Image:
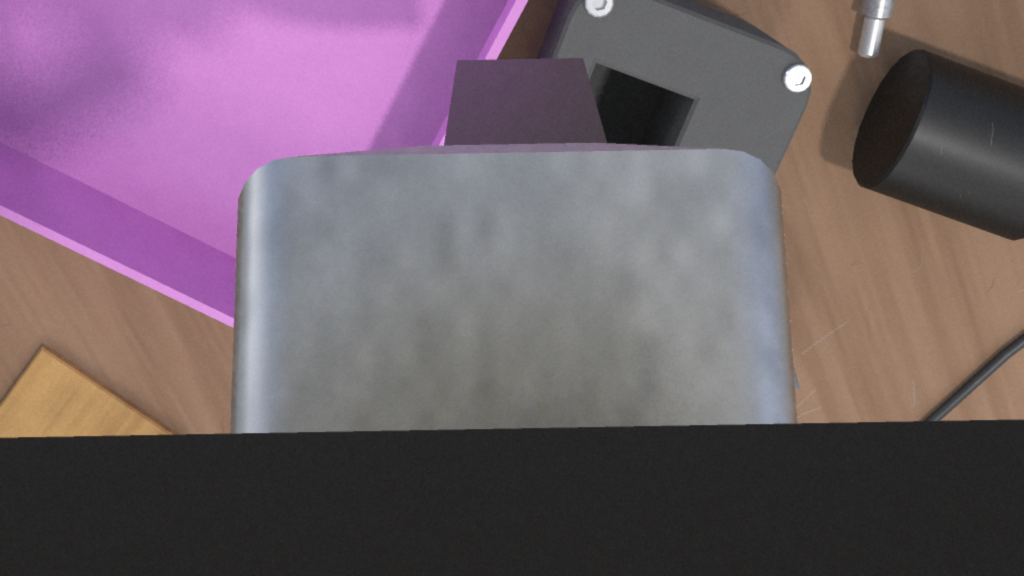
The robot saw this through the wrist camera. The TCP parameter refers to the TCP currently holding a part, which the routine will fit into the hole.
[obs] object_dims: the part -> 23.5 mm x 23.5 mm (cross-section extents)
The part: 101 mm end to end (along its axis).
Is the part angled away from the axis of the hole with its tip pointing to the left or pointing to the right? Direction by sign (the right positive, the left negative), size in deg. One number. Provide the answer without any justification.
-1

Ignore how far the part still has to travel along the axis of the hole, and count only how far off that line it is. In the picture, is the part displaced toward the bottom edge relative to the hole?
No

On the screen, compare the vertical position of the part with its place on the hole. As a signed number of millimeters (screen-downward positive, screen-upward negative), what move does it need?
+14.0 mm

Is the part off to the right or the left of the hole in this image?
The left

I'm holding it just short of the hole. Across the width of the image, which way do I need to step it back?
To the right.

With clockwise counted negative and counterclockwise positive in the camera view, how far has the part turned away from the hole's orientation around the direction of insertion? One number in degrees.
+21°

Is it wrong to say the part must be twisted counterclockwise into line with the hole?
Yes

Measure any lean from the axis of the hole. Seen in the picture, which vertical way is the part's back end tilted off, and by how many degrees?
Down, 4°
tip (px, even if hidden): [520, 119]
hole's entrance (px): [625, 131]
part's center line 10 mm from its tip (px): [521, 134]
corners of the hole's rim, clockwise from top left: [596, 63], [694, 100], [653, 196], [557, 161]
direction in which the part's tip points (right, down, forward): [-0.01, -0.42, 0.91]
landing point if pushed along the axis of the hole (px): [520, 72]
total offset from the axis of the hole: 29.0 mm
